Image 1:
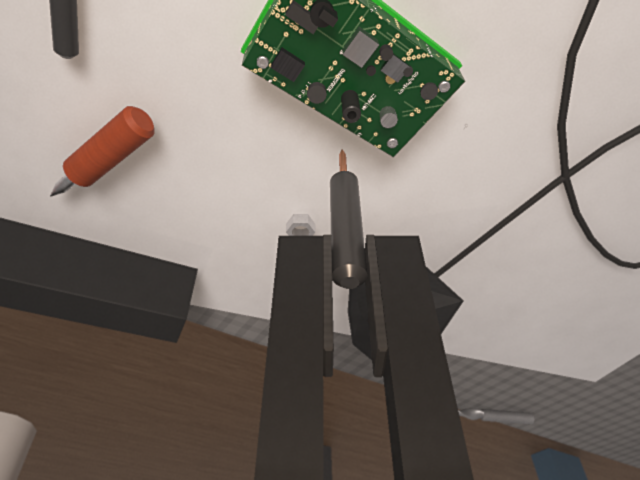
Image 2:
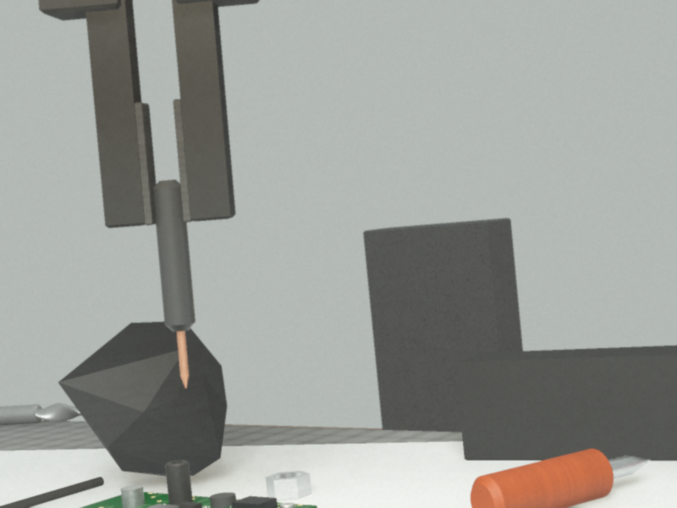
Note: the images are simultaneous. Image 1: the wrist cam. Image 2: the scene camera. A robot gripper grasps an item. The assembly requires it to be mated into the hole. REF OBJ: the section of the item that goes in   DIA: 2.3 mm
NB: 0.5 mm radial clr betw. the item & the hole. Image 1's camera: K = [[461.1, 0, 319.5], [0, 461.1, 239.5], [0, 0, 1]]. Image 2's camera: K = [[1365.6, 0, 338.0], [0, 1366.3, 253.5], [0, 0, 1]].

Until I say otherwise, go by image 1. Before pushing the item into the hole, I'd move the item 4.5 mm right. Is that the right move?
Yes. It's already straight, so go ahead.
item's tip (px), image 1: (342, 149)
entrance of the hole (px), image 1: (351, 115)
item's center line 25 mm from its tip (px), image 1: (344, 198)
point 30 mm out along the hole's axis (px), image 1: (358, 166)
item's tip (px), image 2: (185, 388)
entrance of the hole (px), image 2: (176, 462)
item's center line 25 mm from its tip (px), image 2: (177, 296)
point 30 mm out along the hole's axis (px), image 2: (165, 352)
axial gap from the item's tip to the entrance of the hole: 19.9 mm
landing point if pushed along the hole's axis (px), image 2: (193, 460)
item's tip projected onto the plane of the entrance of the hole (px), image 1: (339, 117)

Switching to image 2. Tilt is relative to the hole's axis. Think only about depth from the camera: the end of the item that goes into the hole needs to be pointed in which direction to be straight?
Toward the camera

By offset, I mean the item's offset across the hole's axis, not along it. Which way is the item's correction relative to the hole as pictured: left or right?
Left

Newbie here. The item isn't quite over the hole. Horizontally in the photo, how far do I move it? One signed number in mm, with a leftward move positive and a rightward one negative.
+4.5 mm
